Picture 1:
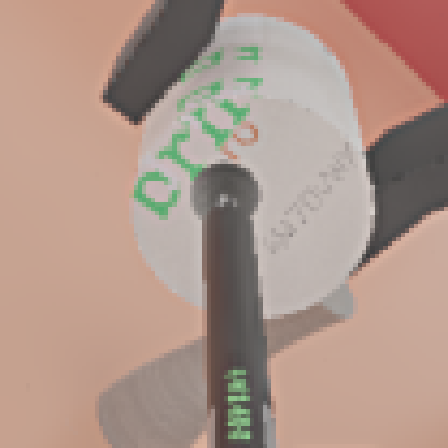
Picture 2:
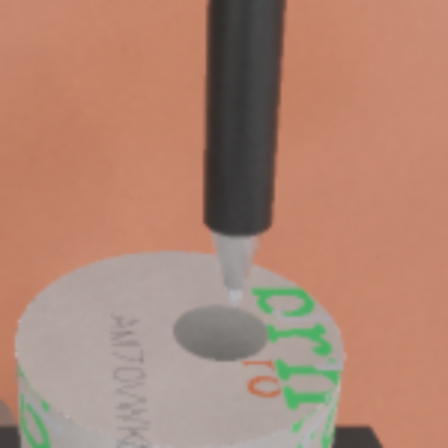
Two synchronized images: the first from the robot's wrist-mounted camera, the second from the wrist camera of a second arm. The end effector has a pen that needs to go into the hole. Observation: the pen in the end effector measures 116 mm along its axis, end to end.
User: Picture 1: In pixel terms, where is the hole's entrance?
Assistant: [224, 195]
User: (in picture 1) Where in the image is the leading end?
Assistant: [226, 196]
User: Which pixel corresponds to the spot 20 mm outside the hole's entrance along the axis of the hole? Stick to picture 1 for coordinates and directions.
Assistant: [223, 249]
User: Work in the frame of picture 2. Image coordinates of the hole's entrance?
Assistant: [220, 332]
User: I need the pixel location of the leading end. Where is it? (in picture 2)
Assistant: [233, 304]
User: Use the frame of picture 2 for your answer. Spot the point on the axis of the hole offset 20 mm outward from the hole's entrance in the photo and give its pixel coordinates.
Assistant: [230, 183]
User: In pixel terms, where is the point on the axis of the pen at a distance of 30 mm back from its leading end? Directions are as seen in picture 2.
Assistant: [244, 59]
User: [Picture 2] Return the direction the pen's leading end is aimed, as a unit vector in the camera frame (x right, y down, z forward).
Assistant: [0.02, 0.87, 0.50]
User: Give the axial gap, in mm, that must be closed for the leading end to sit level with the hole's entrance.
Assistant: 5.2 mm
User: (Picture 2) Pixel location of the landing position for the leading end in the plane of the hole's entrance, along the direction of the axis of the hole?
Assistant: [231, 341]
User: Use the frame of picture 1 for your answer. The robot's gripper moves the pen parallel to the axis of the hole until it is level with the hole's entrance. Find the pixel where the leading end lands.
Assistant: [226, 183]
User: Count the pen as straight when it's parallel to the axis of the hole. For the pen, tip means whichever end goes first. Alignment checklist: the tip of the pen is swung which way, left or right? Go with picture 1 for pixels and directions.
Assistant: left
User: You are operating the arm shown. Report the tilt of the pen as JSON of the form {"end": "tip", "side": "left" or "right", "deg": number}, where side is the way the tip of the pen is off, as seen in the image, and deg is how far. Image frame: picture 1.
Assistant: {"end": "tip", "side": "left", "deg": 2}
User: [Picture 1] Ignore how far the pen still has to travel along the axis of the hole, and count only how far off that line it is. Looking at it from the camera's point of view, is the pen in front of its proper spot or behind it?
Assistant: front
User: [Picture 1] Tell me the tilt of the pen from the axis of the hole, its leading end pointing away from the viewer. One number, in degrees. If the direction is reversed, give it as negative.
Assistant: 0
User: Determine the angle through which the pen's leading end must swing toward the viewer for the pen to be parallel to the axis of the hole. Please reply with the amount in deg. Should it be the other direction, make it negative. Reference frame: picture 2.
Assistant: 1
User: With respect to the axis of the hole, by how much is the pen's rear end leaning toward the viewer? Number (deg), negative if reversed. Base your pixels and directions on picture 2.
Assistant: 1
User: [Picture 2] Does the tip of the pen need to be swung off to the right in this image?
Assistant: No.
